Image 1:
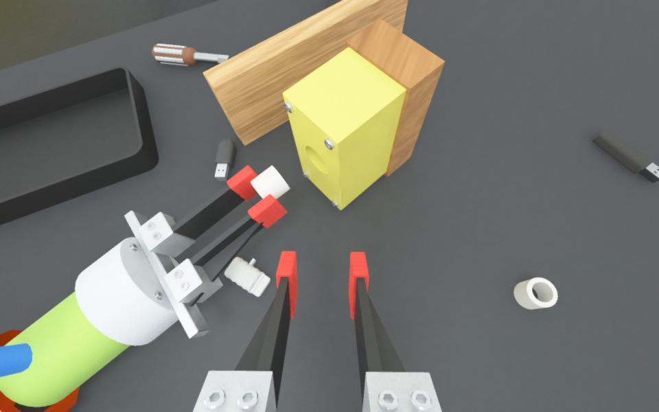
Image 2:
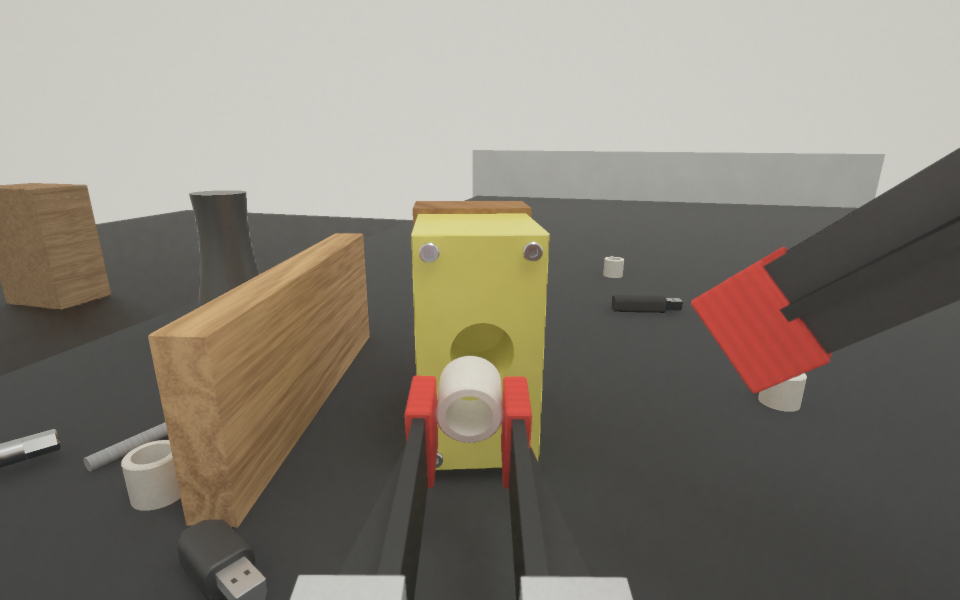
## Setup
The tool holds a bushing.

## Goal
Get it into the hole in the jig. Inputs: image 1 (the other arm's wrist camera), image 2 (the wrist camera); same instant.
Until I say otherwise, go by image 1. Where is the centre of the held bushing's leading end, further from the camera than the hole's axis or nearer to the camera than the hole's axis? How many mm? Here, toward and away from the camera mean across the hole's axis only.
1 mm further
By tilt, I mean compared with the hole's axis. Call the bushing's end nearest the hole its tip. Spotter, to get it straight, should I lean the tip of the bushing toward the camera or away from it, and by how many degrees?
Away from the camera, 7°
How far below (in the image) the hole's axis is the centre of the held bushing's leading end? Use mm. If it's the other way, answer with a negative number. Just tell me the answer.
-5
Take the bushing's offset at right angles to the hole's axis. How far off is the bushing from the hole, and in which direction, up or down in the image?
5 mm up
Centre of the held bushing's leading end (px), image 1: (281, 177)
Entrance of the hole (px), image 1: (316, 160)
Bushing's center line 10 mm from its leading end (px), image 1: (267, 187)
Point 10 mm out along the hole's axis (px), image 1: (304, 169)
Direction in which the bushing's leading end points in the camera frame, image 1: [0.78, -0.62, 0.11]
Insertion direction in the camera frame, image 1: [0.75, -0.63, 0.23]
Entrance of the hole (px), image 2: (482, 353)
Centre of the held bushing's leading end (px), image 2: (470, 382)
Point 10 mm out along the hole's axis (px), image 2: (484, 365)
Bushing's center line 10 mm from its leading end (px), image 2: (469, 402)
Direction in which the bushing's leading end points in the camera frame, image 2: [0.00, -0.39, 0.92]
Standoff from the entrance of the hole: 24 mm
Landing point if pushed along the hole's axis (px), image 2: (466, 350)
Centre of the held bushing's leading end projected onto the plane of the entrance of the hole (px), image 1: (311, 154)
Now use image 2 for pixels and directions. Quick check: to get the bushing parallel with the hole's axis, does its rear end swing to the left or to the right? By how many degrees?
5° right
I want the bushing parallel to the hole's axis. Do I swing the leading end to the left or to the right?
Left
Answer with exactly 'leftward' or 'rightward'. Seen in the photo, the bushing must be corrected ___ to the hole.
rightward
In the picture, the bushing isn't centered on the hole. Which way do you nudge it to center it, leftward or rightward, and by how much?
Rightward, 5 mm
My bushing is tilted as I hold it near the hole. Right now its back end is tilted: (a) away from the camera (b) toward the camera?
a
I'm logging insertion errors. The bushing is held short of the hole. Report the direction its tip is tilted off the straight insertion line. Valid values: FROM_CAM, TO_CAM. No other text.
TO_CAM
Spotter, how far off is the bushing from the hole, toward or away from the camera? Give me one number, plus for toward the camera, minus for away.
+2 mm
